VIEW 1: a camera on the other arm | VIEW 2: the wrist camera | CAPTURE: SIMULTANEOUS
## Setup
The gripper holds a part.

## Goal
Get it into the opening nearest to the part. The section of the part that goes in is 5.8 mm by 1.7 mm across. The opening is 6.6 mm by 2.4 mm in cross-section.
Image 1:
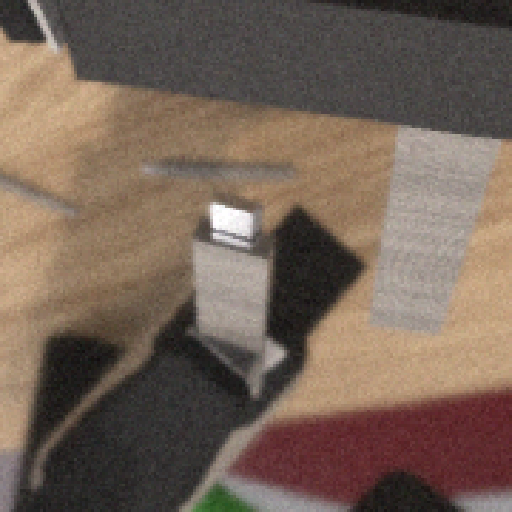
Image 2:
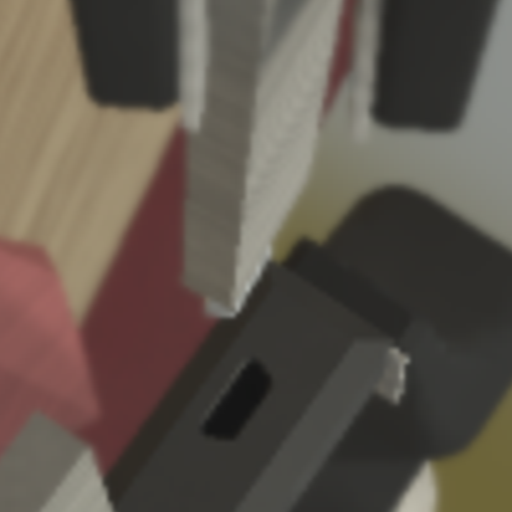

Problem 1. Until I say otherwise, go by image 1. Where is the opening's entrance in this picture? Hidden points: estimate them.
(228,46)
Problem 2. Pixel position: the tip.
(234,202)
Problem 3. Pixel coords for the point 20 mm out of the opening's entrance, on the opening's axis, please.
(238,167)
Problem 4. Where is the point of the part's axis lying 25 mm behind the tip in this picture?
(233,293)
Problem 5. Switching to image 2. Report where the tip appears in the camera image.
(240,279)
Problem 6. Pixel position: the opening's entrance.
(238,401)
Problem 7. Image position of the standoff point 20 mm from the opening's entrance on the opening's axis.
(240,337)
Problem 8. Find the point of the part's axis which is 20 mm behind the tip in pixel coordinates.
(255,154)
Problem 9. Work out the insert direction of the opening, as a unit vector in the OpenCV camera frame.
[0.08, 0.30, 0.95]
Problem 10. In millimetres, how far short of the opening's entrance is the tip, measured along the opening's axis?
29 mm
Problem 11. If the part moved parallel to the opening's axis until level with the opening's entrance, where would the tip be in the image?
(237,385)
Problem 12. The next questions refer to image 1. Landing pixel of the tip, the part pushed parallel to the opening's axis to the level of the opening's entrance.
(219,37)
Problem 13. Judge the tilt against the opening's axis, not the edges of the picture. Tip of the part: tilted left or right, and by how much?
Right by 3°
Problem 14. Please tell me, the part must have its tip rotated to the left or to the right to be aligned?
To the left.
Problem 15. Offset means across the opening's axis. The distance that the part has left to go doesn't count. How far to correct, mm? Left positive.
-1 mm
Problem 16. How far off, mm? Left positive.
1 mm
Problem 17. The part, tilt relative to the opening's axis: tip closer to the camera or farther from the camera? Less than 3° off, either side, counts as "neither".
neither
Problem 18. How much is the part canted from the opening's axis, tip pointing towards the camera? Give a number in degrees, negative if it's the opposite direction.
1
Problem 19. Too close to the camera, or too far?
Too far.
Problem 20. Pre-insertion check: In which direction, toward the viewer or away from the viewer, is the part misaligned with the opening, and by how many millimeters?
Away from the viewer, 1 mm
